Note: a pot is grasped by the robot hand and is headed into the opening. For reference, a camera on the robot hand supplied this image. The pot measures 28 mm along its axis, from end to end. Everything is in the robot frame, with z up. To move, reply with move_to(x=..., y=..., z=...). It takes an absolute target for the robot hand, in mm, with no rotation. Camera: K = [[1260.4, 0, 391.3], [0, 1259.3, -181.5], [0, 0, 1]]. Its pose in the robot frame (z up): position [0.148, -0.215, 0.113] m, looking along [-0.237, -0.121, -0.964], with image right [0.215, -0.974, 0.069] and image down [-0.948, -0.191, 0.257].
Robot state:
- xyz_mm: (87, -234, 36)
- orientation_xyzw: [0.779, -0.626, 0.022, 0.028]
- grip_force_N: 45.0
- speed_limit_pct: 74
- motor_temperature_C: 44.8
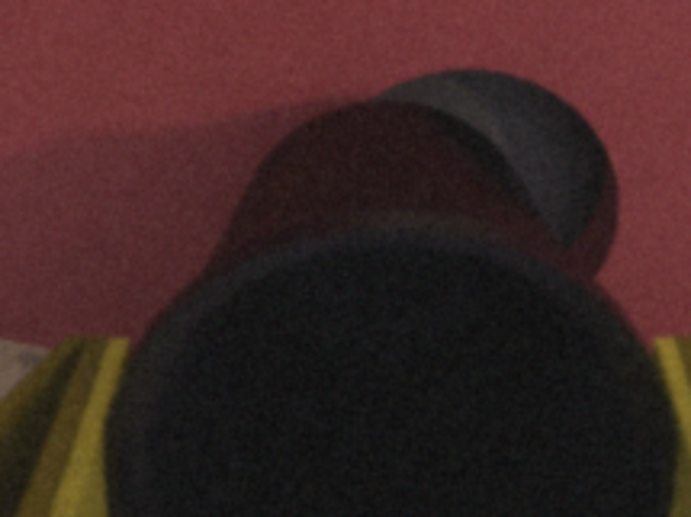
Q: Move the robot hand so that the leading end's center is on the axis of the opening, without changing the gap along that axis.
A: move_to(x=89, y=-241, z=36)
